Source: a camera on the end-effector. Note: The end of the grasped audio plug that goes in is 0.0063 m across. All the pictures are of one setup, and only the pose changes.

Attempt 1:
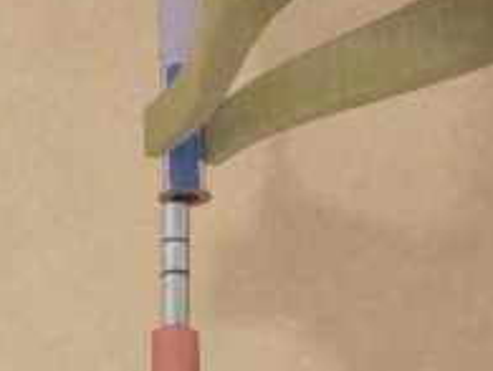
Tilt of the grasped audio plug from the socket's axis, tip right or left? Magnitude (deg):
Right, 2°

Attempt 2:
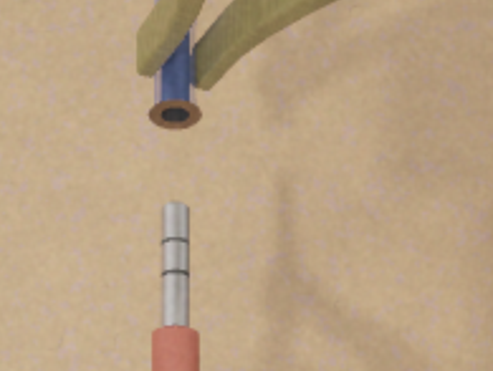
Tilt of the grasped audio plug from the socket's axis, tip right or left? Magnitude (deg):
0°

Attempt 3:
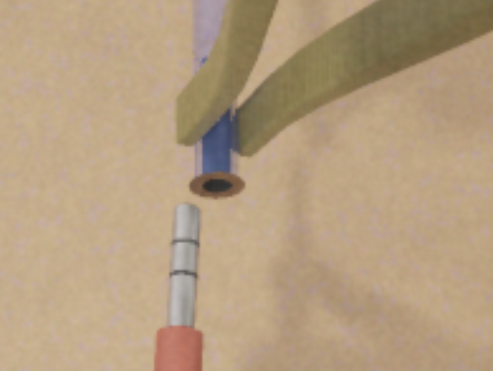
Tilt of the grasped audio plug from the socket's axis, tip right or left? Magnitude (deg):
Right, 3°

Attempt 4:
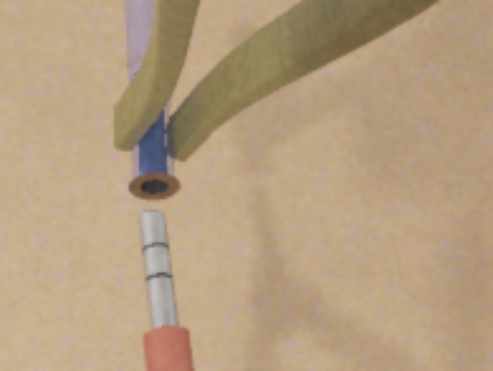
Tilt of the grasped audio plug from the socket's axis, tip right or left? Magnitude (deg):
Left, 3°
